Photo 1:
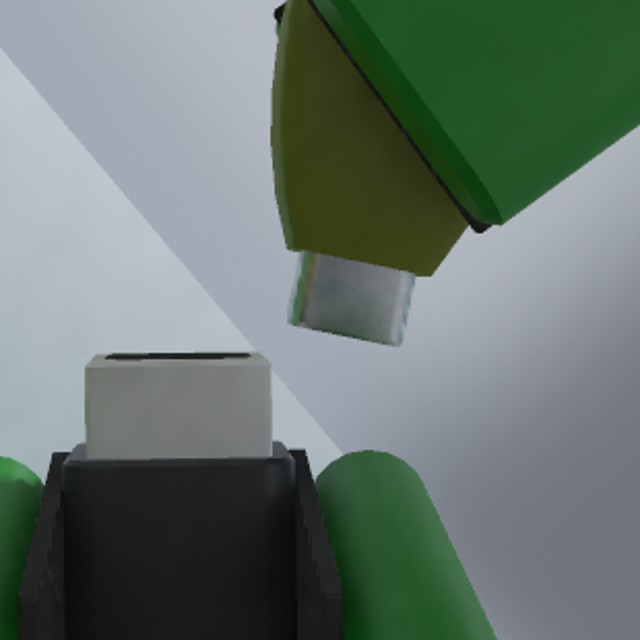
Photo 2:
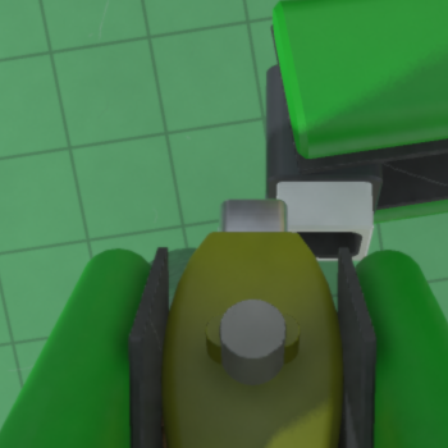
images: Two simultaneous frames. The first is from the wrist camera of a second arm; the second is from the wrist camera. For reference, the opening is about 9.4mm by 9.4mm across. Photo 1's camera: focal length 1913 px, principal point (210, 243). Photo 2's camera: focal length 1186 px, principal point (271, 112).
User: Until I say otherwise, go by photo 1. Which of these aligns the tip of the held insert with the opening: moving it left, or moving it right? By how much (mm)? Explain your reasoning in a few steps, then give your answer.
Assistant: Tip at (341, 335), opening at (178, 356)
Gap along the axis ≈ 1.0 mm
Pushed straight in, it lands at (342, 348)
Its miss has a component of 163.9 px right
Scale that way ≈ 13.72 px/mm
Offset = 163.9 / 13.72 = 11.9 mm
So: 11.9 mm left
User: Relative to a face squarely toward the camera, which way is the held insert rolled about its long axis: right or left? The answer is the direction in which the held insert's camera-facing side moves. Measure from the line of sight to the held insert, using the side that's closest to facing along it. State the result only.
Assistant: right
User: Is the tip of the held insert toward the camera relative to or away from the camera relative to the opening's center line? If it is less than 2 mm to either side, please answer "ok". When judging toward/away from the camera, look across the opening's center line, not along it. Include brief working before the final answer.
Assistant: Photo 1: tip at (341, 335), opening at (178, 356)
Photo 2: tip at (253, 217), opening at (323, 245)
Let g be the gap along the axis, d the offset away from photo 1's camera, and s the offset to the right in photo 1
s ≈ 12.0 mm
In photo 1 it looks 1.4 mm out along the axis: 1.0 g + 0.04 d = 1.4
In photo 2 it looks -8.7 mm across the axis (right is positive): -0.99 d + 0.11 s = -8.7
Solving: g = 1.0 mm, d = 10.1 mm
So: away
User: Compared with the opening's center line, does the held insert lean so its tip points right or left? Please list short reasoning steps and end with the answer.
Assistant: Tip at (341, 335)
10 mm back along its center line: (368, 205)
If it were straight, that would be at (340, 202)
The difference has a component of 28.4 px right
At about 13.25 px/mm, that's 28.4 / 13.25 = 2.1 mm
Its back end leans asin(2.1 / 10) = 12° that way, so its tip points left
So: left
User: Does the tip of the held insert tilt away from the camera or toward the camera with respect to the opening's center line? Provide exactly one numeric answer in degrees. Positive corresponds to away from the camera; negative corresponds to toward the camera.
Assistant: -1
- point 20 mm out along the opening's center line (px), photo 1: (174, 72)
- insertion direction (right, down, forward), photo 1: [0.01, 1.00, -0.02]
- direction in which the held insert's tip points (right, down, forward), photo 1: [-0.20, 0.98, -0.02]
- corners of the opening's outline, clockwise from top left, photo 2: (289, 232), (360, 232), (355, 257), (287, 257)
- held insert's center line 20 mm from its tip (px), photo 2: (252, 361)
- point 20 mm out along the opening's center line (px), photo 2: (326, 392)
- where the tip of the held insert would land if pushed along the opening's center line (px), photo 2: (253, 210)
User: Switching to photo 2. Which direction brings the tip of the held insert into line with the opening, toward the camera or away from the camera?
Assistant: away
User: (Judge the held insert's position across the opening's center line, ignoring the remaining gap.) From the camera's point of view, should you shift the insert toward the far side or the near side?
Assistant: The far side
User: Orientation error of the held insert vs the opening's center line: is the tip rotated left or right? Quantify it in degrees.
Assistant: 0°
